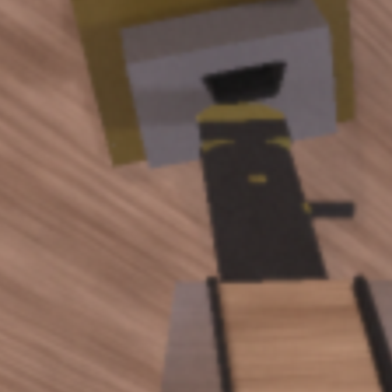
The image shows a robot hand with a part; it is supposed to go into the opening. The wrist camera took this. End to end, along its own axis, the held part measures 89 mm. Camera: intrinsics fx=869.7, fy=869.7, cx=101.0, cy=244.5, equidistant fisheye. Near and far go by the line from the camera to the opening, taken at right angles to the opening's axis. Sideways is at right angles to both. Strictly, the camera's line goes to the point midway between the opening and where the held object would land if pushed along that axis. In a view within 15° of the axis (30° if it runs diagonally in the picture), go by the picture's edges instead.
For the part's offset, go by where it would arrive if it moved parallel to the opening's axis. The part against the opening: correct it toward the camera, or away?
toward the camera
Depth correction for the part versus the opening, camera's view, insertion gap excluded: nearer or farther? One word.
nearer
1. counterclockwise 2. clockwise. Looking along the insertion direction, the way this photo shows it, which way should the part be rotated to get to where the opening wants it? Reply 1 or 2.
1
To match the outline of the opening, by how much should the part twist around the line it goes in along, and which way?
Anticlockwise, 9°.
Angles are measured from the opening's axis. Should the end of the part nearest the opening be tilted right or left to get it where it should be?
left
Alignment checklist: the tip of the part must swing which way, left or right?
left
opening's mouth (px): (245, 85)
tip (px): (236, 114)
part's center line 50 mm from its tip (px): (272, 271)
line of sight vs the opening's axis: 31°
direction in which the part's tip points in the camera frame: [0.00, -0.65, 0.76]
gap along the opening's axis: 3.7 mm
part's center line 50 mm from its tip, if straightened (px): (286, 266)
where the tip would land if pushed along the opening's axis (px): (233, 106)
